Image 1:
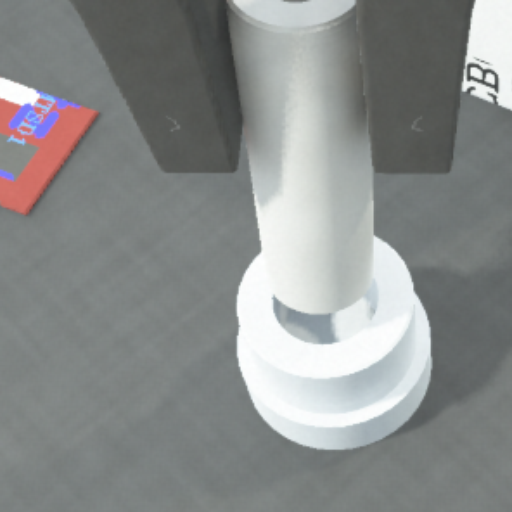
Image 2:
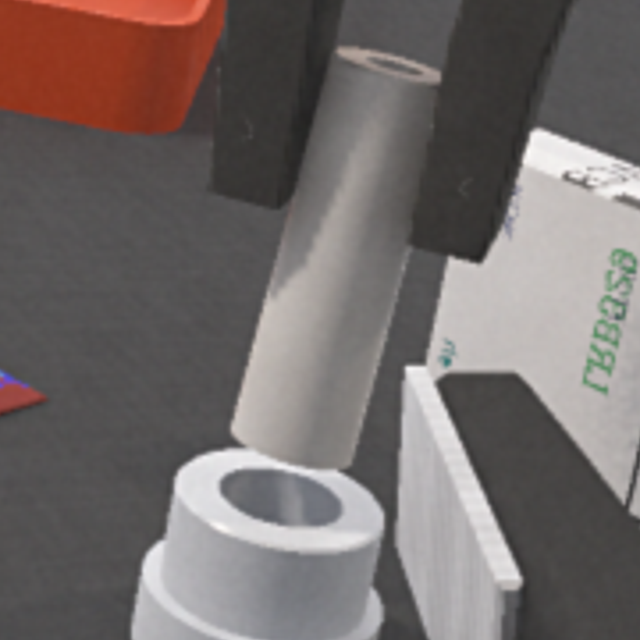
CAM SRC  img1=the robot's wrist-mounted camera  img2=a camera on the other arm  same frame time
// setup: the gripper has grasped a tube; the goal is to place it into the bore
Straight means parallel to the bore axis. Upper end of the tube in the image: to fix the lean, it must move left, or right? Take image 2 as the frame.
left
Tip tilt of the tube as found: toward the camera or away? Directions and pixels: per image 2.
As found, the tip is tilted 5° toward the camera.
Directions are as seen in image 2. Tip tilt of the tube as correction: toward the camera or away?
As correction, the tip should be tilted 5° away from the camera.
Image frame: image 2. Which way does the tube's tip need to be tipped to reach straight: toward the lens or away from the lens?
Away from the lens, by 5°.
